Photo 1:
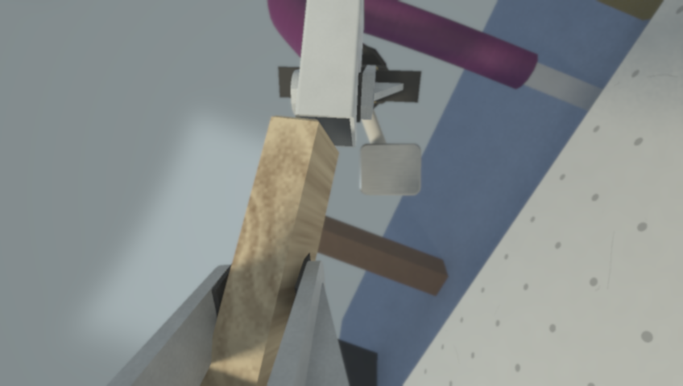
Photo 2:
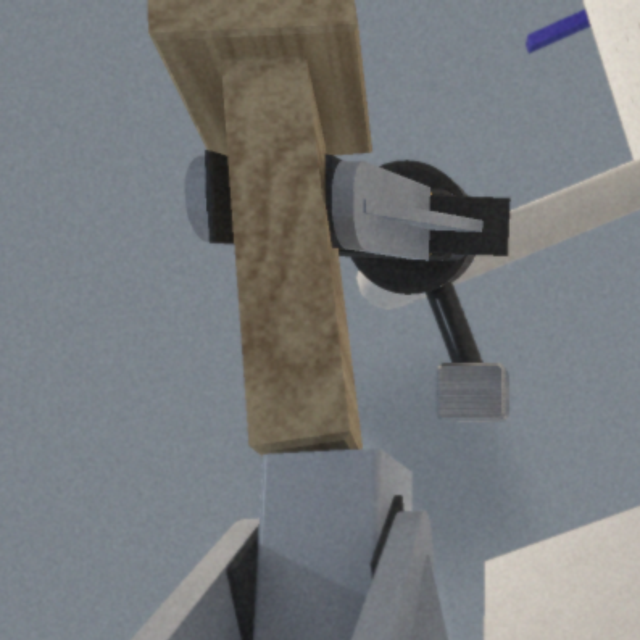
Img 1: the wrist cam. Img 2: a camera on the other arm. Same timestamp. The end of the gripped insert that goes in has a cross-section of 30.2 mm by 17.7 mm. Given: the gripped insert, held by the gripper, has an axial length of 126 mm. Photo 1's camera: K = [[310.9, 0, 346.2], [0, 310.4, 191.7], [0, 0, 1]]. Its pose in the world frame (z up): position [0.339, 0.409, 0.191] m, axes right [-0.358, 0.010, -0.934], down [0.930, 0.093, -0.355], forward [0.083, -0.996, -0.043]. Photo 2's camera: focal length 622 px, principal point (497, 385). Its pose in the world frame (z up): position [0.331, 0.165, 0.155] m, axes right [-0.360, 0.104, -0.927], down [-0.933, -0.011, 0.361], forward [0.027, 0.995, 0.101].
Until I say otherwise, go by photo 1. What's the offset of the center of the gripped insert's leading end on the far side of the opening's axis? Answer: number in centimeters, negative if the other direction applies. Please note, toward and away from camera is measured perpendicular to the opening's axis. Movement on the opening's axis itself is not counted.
-0.15

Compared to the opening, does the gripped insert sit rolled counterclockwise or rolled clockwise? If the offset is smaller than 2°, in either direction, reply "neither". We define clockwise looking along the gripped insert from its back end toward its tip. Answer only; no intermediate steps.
Counterclockwise

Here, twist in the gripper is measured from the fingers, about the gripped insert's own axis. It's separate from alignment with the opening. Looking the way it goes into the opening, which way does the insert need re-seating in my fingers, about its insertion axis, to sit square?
Clockwise

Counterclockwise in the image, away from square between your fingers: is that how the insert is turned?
Yes

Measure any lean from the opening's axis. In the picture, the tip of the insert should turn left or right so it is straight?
left

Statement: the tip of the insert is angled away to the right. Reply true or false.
true

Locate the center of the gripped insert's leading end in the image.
(309, 133)

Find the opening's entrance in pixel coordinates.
(328, 133)

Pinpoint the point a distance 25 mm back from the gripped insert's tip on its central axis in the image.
(294, 195)

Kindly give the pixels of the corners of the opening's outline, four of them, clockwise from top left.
(298, 116), (349, 118), (352, 146), (312, 144)

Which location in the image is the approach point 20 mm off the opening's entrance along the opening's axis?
(324, 182)

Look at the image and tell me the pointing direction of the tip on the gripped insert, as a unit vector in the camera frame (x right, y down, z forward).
[0.20, -0.96, 0.18]

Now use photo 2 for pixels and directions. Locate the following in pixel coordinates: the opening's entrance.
(346, 464)

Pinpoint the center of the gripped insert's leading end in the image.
(314, 460)

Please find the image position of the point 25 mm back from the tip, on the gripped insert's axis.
(302, 345)

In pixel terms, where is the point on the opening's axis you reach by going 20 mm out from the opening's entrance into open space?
(347, 367)

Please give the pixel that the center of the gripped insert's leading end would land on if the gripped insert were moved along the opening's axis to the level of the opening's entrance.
(314, 468)

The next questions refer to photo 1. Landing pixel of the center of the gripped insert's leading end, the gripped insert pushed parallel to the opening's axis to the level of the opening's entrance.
(309, 129)
